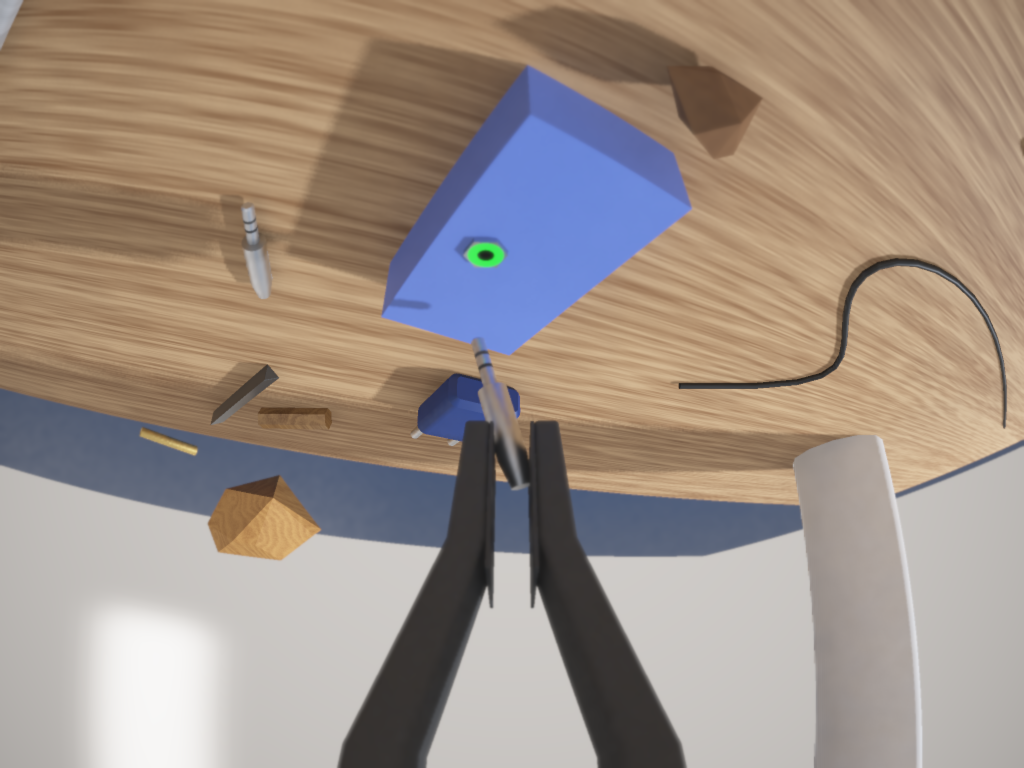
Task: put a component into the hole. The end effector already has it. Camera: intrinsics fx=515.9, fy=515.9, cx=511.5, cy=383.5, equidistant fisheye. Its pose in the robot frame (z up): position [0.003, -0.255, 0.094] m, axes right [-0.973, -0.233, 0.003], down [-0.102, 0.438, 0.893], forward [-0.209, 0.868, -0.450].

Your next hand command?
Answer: Swing the component's rear end 16° left, pivoting on its tip. Shift the component 1.3 mm right and 23.5 mm closer to the camera. Then guide it straight in.

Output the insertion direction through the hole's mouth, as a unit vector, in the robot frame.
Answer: [0.00, 0.00, -1.00]

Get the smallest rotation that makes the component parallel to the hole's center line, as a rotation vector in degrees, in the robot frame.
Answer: [-1, 16, 0]

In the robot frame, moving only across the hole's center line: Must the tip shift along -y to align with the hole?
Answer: yes

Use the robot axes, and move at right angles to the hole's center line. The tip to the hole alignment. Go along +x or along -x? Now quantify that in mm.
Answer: +x, 2.6 mm
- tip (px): [477, 339]
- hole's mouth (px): [485, 255]
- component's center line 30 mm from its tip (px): [511, 452]
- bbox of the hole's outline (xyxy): [476, 249, 494, 260]
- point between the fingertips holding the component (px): [512, 451]
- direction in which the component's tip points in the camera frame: [-0.28, -0.88, 0.39]
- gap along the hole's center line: 7.1 mm
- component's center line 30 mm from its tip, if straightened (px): [473, 455]
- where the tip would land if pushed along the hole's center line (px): [478, 315]
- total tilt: 16°
